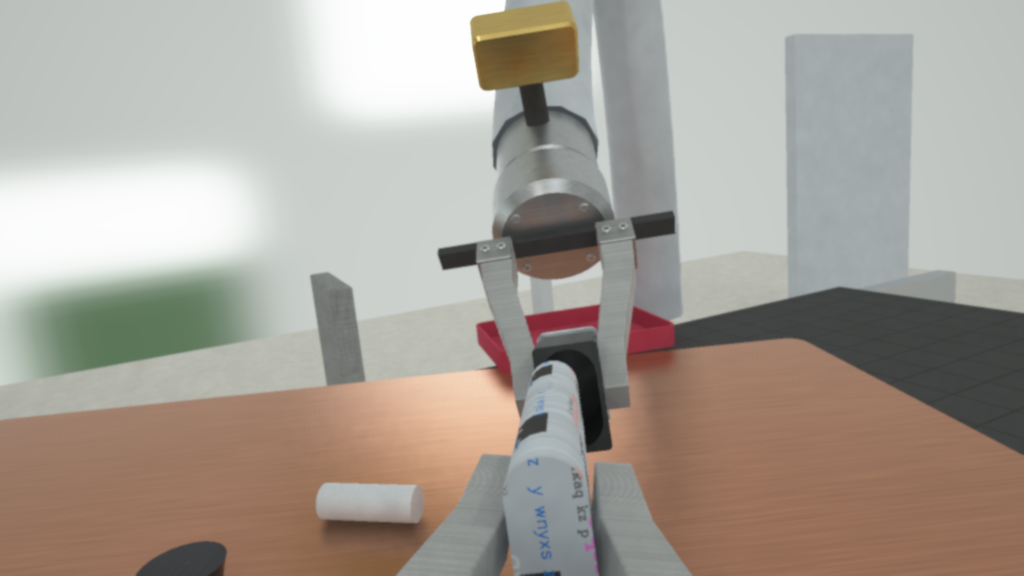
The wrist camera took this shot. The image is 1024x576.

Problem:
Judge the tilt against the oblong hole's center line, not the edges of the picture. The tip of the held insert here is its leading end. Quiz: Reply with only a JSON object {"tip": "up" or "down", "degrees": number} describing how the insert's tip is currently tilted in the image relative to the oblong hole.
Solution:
{"tip": "up", "degrees": 4}

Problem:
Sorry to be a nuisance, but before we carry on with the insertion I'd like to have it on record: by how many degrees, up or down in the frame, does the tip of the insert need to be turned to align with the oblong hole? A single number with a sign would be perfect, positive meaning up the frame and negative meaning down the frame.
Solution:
-4°

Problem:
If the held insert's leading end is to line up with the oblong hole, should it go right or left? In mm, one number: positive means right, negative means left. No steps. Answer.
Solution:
5.2

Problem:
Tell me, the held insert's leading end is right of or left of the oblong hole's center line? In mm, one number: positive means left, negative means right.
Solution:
5.2

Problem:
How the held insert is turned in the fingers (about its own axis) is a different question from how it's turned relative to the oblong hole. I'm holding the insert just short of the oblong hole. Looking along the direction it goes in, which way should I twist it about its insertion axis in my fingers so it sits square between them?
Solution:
Clockwise

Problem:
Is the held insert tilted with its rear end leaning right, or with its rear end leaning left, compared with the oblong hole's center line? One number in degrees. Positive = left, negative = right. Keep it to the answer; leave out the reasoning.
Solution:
-2

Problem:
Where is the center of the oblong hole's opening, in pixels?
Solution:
[571, 399]

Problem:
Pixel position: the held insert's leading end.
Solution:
[556, 407]

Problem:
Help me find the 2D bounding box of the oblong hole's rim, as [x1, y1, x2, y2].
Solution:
[540, 349, 603, 449]

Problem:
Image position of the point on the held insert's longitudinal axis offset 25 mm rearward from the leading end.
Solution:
[555, 427]

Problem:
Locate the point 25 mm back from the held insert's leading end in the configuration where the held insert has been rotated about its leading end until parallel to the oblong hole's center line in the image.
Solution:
[553, 422]

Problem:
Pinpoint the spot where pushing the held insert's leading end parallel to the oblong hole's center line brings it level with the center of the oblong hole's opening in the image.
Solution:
[558, 400]
